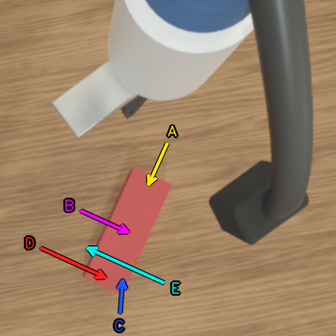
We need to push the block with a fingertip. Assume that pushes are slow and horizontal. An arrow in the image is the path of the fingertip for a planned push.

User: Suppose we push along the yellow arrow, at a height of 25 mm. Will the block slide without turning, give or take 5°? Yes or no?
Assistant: Yes
